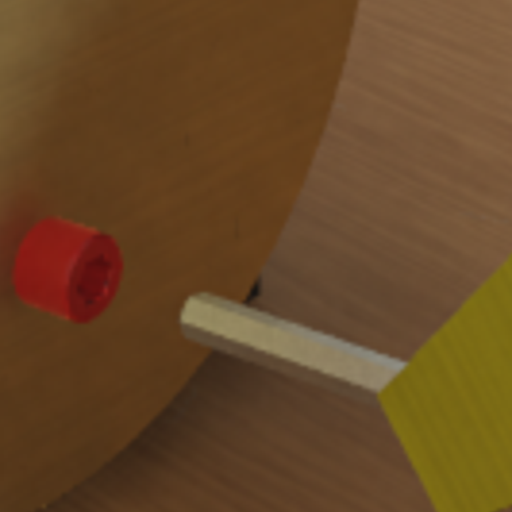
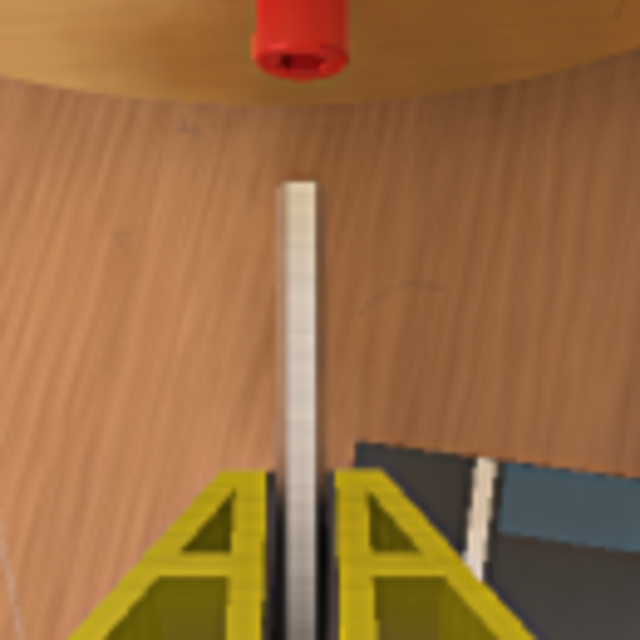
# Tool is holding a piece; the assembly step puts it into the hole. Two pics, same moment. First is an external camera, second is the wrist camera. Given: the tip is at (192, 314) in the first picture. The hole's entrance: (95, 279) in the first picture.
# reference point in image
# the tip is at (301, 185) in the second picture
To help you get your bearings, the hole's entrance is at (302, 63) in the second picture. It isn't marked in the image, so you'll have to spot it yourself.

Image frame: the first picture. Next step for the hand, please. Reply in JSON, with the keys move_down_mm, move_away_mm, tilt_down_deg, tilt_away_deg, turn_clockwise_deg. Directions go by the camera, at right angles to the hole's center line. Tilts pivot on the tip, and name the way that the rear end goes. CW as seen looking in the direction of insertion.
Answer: {"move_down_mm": 0.0, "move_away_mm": 0.1, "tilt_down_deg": 0, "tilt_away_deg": 0, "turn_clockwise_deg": -9}
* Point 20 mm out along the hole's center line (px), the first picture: (252, 336)
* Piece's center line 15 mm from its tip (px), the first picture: (315, 358)
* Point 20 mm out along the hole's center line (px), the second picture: (301, 261)
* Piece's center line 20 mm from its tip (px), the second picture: (301, 395)
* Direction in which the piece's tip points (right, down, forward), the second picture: [0.00, -0.95, 0.31]
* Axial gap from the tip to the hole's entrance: 12.6 mm
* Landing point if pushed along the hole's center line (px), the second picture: (301, 63)
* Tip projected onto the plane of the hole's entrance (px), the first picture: (94, 279)
